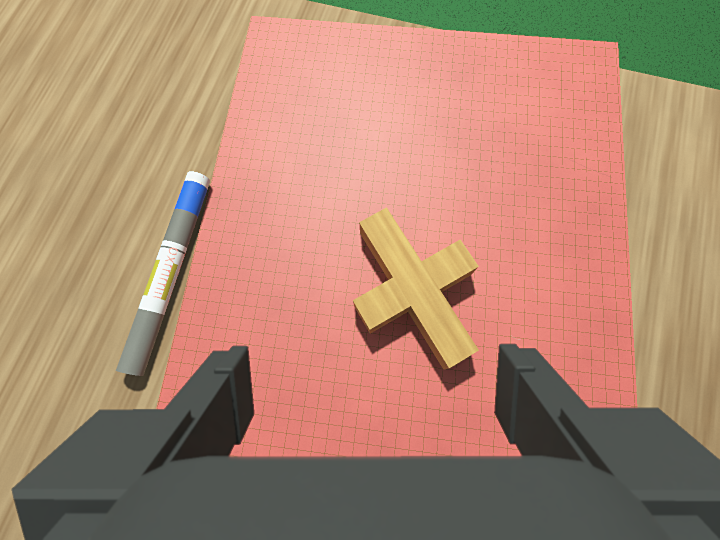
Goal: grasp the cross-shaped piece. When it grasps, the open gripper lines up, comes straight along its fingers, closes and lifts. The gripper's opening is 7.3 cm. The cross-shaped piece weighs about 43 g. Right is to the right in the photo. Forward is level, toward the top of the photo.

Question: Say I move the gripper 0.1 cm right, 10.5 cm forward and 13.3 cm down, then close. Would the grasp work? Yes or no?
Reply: Yes

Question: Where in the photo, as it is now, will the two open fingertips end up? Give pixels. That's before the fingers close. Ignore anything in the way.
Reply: [320, 223] and [428, 222]

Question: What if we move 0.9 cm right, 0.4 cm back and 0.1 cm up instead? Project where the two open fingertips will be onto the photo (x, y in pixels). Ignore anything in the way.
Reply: [281, 395] and [530, 394]

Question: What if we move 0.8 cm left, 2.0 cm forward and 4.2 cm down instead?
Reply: [264, 331] and [442, 329]

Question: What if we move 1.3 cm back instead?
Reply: [248, 427] and [500, 426]

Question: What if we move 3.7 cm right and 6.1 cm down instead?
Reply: [375, 382] and [542, 381]
